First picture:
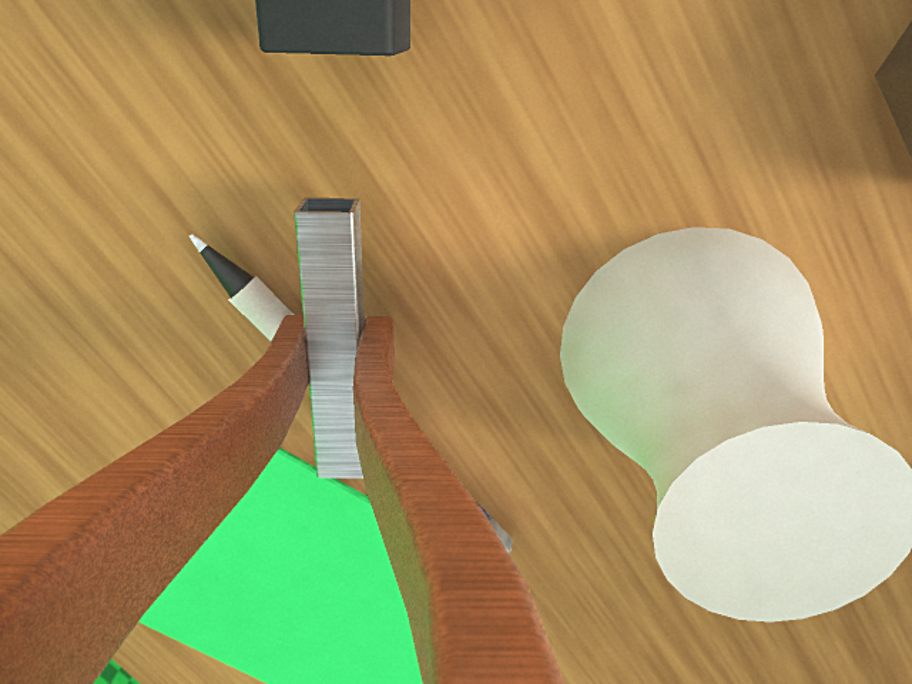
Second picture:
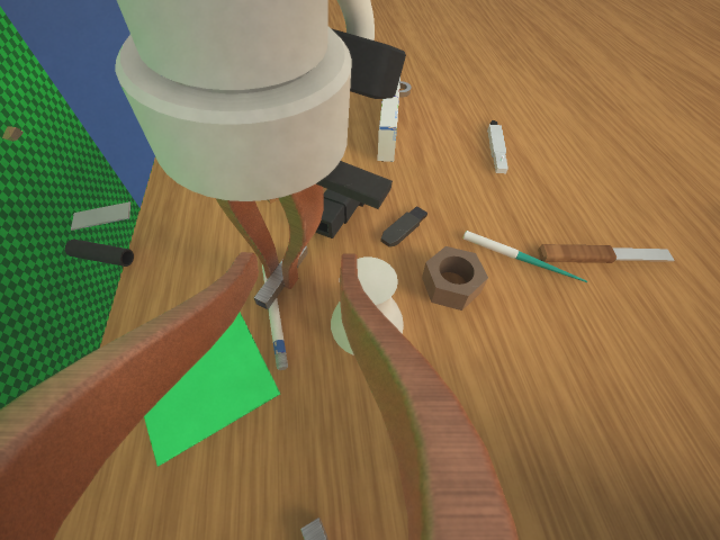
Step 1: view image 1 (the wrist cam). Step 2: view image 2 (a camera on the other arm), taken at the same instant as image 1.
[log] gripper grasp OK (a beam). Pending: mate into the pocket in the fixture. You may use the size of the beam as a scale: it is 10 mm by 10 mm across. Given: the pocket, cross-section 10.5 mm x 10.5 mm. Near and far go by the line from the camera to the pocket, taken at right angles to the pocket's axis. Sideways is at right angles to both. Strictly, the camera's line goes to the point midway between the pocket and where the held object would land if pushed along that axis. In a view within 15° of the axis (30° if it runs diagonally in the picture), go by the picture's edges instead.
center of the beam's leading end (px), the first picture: (327, 205)
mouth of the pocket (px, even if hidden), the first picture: (340, 51)
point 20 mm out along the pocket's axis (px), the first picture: (346, 180)
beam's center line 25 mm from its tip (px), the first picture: (336, 335)
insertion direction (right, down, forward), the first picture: [0.02, -0.89, -0.45]
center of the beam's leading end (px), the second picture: (301, 247)
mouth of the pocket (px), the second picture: (321, 227)
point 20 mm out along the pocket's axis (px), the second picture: (308, 244)
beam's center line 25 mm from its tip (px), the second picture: (284, 271)
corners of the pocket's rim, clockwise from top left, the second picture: (315, 220), (326, 225), (327, 233), (316, 229)
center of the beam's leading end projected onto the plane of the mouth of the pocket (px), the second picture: (317, 226)
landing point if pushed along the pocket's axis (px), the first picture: (318, 50)

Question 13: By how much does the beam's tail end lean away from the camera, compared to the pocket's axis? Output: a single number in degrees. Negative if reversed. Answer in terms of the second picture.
0

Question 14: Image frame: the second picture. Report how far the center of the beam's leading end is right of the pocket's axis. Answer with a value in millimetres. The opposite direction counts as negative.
-3

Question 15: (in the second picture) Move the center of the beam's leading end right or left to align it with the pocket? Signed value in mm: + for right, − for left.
3

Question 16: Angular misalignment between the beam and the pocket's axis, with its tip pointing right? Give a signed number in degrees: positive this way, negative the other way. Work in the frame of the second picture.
0

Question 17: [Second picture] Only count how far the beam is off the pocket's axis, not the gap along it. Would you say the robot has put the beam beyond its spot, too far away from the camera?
Yes

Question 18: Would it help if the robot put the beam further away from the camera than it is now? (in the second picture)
No

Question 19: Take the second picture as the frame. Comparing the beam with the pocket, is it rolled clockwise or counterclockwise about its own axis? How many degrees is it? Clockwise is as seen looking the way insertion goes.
5 degrees clockwise

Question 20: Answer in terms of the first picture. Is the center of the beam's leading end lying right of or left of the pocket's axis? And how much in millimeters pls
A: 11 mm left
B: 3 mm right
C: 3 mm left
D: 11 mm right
C
